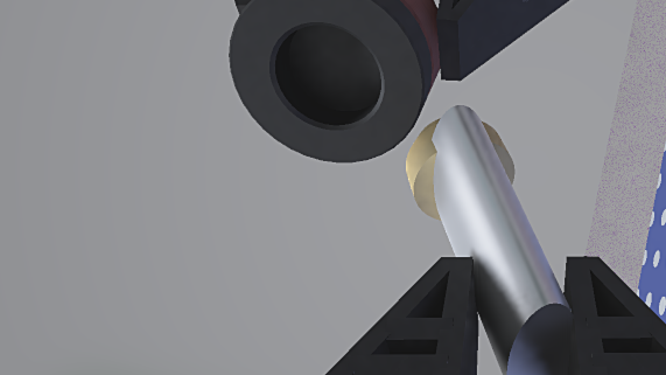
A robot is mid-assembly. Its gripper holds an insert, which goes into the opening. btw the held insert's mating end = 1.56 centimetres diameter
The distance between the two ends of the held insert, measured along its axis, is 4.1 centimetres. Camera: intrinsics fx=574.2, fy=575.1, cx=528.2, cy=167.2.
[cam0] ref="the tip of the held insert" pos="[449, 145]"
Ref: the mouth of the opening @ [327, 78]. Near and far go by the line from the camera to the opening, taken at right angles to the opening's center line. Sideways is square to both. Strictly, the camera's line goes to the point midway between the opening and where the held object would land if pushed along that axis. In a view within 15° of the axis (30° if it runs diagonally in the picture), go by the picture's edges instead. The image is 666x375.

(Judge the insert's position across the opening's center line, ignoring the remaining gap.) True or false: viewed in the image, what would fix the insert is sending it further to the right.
False
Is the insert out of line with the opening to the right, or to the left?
right
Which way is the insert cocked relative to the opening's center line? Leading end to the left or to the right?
left
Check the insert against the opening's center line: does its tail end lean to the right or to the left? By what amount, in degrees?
24° right
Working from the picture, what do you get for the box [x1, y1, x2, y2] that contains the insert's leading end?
[414, 115, 482, 172]
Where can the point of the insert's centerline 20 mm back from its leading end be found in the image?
[486, 230]
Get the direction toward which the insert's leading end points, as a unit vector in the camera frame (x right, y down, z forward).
[-0.35, -0.61, 0.71]
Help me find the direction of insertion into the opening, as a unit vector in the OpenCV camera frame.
[0.01, -0.49, 0.87]
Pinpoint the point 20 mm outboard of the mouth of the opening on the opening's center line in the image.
[278, 132]
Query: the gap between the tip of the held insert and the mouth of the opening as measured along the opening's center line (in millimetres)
5.8
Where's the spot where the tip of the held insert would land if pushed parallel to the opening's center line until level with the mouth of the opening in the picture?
[453, 129]
